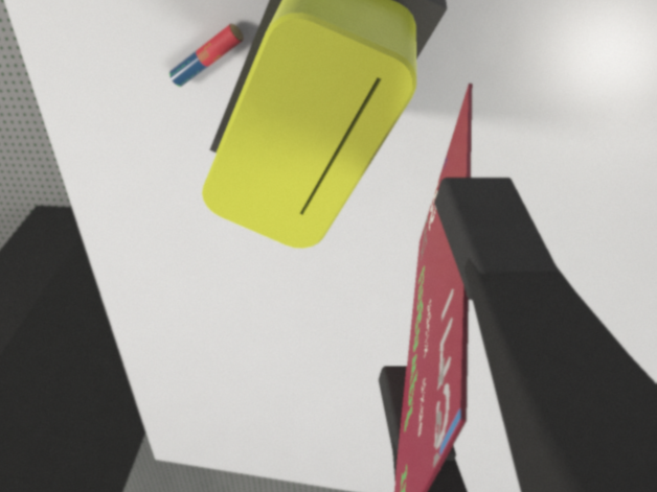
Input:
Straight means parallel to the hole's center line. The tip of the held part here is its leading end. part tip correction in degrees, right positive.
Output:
-4
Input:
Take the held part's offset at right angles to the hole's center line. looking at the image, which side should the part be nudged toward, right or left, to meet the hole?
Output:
left
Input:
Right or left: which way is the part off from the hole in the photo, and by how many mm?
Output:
Right, 29.2 mm
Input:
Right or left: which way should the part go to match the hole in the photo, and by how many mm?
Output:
Left, 29.2 mm
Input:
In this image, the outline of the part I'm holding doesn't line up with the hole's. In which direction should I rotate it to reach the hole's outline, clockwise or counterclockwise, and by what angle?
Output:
Clockwise, 18°.
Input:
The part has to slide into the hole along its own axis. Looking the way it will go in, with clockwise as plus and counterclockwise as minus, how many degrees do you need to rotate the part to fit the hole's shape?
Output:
+18°
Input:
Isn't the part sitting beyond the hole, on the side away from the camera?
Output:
No
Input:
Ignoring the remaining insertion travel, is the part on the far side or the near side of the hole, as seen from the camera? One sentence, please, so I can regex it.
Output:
It is on the near side.
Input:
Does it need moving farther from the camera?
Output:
Yes.
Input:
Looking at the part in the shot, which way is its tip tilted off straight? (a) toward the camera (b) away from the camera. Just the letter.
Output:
a
